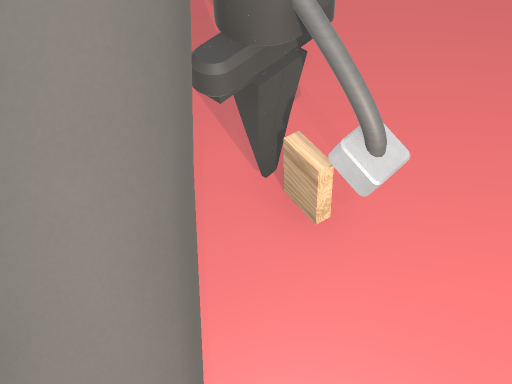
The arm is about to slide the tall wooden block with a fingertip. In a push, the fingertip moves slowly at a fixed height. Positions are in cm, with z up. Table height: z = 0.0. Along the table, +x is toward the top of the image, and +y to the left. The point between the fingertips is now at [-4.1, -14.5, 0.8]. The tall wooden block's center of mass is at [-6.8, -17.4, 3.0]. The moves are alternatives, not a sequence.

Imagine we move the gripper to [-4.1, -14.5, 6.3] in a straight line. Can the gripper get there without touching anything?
Yes.

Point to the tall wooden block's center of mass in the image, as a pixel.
[307, 178]

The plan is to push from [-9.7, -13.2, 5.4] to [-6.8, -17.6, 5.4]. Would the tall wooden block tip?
Yes.

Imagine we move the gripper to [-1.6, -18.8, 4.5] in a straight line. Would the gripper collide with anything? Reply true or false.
false

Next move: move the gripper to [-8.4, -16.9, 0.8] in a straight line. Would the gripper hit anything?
Yes.

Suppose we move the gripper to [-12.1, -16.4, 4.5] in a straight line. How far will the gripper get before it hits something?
About 1.5 cm
